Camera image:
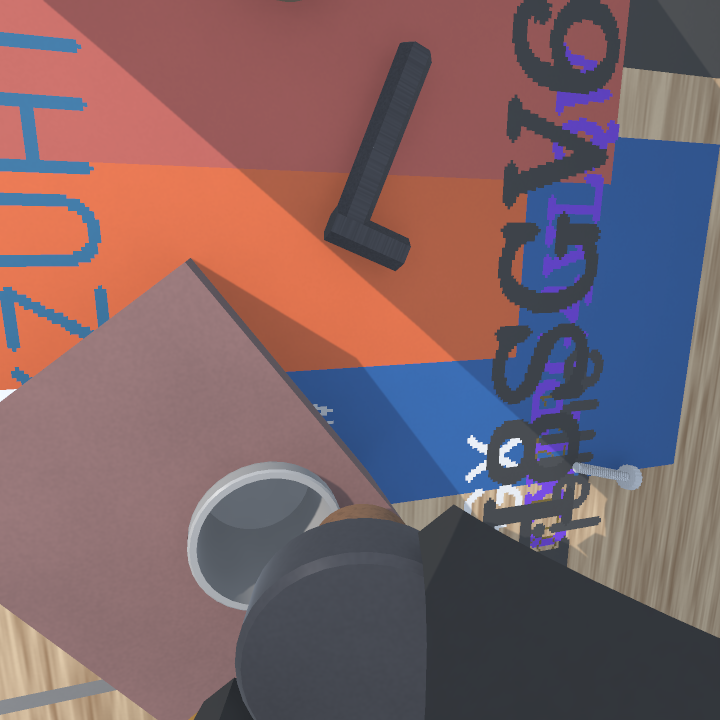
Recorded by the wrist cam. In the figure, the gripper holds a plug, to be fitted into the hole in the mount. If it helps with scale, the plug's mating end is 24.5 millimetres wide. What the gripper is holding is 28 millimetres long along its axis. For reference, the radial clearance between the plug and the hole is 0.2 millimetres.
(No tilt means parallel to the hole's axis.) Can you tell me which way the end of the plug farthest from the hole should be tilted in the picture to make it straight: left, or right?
Right
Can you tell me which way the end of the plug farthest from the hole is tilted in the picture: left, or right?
Left
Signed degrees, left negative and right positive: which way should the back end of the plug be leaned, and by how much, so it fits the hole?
+15°
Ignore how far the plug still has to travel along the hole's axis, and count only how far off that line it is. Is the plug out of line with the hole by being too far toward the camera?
No
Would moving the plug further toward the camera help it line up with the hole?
Yes
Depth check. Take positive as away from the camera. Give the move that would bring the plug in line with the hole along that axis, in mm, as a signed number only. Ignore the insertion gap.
-7
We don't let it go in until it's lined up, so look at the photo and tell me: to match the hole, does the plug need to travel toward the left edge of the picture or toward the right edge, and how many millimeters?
Toward the left edge, 15 mm
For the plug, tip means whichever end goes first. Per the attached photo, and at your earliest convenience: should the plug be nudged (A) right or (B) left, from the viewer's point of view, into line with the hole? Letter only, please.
B
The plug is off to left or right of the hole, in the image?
Right
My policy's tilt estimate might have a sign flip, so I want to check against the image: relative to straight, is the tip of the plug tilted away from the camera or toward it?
The tip is tilted away from the camera.
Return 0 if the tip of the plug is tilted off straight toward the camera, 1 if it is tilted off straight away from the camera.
1
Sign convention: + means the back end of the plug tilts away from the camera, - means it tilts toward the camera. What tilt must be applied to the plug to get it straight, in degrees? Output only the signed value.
+5
